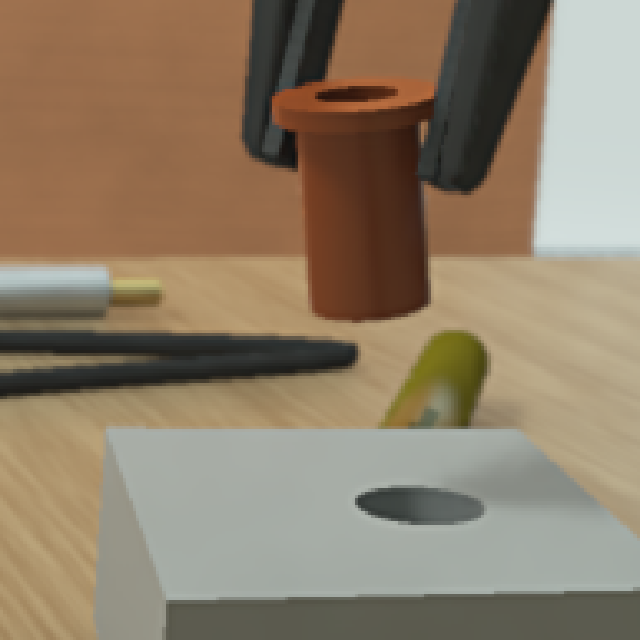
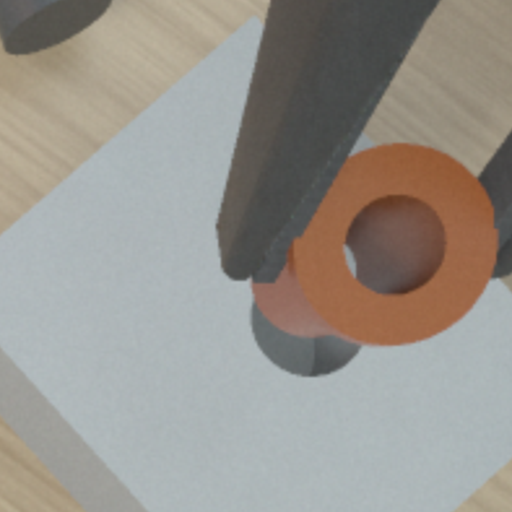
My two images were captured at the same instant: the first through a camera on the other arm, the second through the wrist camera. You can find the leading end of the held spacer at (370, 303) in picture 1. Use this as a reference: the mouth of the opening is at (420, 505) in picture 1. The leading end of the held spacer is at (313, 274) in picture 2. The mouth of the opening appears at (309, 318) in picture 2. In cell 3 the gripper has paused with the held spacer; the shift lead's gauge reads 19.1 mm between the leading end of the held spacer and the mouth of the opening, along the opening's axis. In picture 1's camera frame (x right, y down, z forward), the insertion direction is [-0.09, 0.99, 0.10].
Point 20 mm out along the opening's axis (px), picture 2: (389, 265)
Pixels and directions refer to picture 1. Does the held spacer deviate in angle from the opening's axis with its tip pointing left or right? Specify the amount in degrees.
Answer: Right, 8 deg
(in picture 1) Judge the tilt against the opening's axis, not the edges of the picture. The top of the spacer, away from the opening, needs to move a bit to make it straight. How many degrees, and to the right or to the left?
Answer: 8° to the right
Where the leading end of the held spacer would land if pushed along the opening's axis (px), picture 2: (246, 324)
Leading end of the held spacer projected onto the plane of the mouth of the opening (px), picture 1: (355, 493)
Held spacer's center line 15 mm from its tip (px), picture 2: (369, 254)
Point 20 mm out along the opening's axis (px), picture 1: (437, 304)
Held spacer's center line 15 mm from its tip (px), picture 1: (360, 154)
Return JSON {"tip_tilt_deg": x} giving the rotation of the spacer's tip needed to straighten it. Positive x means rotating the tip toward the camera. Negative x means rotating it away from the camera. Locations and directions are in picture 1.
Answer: {"tip_tilt_deg": 7}
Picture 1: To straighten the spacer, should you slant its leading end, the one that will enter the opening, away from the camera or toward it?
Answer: toward
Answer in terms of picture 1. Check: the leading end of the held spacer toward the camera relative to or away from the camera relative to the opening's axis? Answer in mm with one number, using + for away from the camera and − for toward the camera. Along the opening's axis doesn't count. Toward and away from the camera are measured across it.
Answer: 2.5
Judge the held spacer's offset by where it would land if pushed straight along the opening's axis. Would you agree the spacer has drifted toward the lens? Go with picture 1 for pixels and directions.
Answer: No
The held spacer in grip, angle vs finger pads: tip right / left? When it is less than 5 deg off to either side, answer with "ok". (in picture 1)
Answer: ok
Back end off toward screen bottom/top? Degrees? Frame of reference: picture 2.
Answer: Toward screen bottom, 10°
